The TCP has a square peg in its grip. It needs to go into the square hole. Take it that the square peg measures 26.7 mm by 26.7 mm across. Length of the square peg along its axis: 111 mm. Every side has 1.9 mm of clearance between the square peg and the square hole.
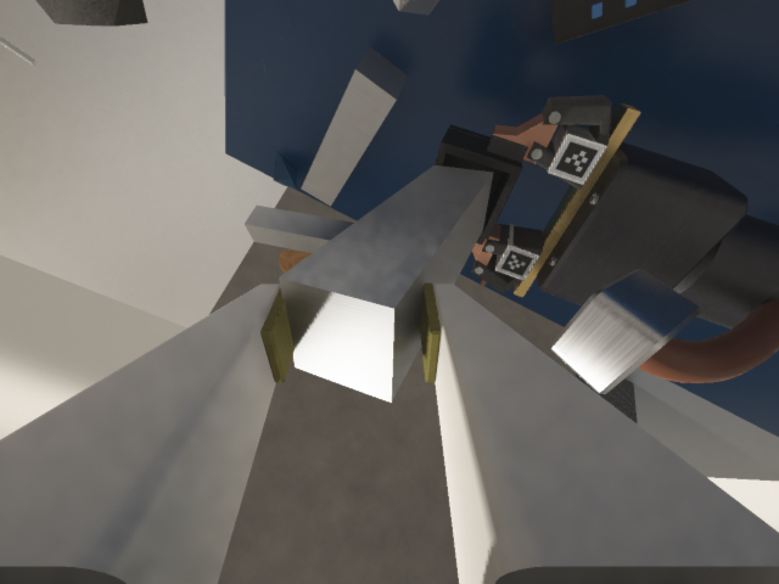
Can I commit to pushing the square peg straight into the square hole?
No. Tilt the square peg's tail end 9° right and 3° away from the camera, pivoting on its tip. Turn it 13° clockwise, as seen from its tail end. Shift the square peg 2.8 mm right. Then guide it straight in.
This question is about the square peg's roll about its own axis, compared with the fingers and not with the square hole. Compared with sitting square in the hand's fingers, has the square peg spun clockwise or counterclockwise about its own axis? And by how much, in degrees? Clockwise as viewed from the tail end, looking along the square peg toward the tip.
1° clockwise
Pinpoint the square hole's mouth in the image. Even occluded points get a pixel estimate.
(466, 194)
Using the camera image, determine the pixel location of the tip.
(459, 198)
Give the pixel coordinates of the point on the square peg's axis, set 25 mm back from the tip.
(444, 215)
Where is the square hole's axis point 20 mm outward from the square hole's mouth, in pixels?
(462, 211)
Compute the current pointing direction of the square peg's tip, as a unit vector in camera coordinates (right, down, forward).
[0.40, -0.50, 0.77]
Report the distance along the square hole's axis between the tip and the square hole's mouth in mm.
6.3 mm
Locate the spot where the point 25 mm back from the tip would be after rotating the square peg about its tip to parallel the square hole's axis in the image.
(453, 220)
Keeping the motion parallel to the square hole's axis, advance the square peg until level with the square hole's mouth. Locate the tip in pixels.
(460, 193)
